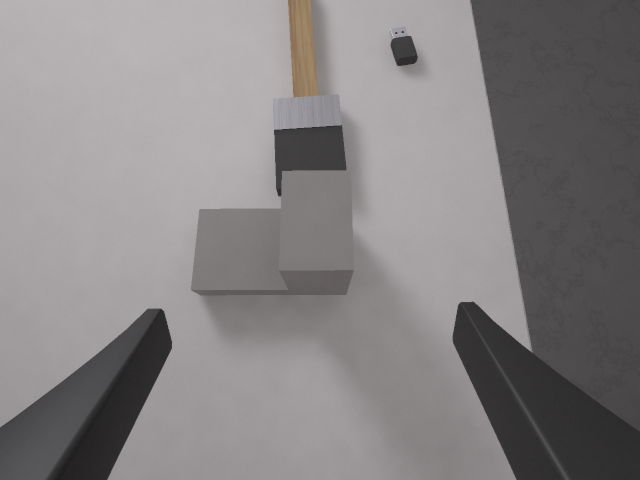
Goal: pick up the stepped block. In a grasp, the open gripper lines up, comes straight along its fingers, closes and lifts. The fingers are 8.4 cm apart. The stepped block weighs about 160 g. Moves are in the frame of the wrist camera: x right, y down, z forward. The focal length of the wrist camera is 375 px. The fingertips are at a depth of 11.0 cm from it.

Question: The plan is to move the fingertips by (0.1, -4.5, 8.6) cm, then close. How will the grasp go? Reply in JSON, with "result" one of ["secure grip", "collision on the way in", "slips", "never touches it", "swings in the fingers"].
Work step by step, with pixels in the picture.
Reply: Open fingertips: (236, 203) and (397, 200)
Their height above the table: 5.7 cm
Way in: clear.
The fingers overlap it by 2.1 cm from their tips.
Width at the pads: 3.4 cm
Once gripped, the pads press on it head-on.
Weight: about 160 g
Center of mass: (293, 243)
The pads can hold that.
Answer: {"result": "secure grip"}

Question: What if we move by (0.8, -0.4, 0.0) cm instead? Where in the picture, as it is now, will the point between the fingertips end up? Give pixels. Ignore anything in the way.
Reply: (339, 311)

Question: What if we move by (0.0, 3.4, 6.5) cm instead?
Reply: (314, 366)

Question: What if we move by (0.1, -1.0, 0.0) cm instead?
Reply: (315, 291)

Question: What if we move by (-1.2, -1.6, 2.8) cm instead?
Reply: (280, 264)

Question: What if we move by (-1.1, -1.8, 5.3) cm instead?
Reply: (289, 254)

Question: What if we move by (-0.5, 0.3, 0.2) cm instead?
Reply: (293, 334)

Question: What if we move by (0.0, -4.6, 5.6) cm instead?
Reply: (314, 190)

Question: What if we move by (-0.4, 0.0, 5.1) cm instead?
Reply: (304, 297)
